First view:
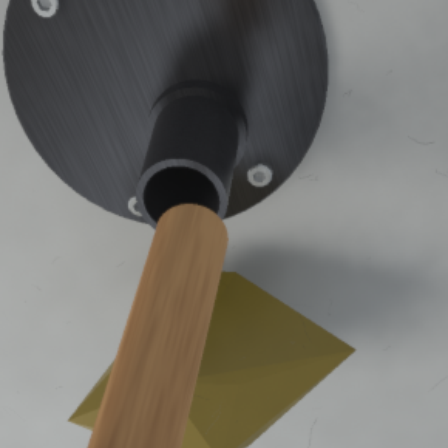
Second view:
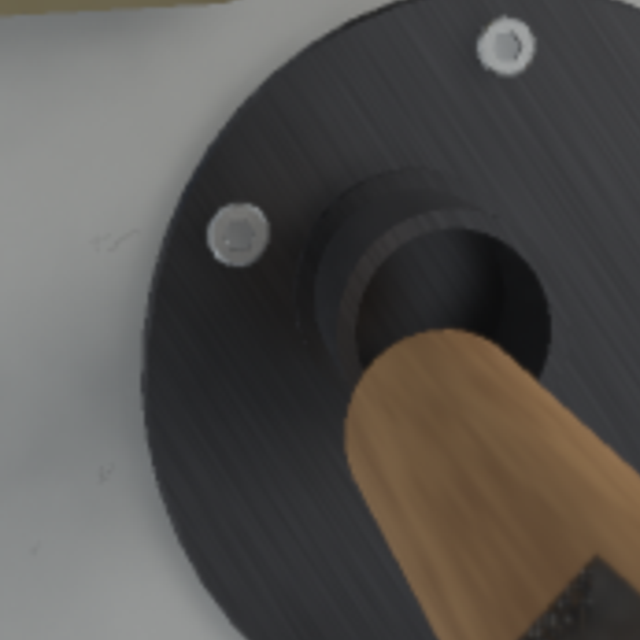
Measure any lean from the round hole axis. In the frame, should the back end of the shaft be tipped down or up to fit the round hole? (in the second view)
up
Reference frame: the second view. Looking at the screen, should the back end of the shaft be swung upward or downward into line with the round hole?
upward
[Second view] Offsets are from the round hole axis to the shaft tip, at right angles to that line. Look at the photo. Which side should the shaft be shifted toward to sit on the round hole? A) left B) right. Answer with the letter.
B
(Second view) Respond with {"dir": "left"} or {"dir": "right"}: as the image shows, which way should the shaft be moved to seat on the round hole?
{"dir": "right"}
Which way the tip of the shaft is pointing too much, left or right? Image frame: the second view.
It points too much to the left.
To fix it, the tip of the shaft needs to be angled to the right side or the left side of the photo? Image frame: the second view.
It needs to be angled to the right side.
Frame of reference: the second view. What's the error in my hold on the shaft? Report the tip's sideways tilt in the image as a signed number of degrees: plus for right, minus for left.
-2°
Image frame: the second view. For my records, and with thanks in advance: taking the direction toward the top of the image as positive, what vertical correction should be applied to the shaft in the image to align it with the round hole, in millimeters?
+5.5 mm
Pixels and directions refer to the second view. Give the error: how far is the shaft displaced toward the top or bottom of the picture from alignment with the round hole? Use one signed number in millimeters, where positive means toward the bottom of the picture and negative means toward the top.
+5.5 mm
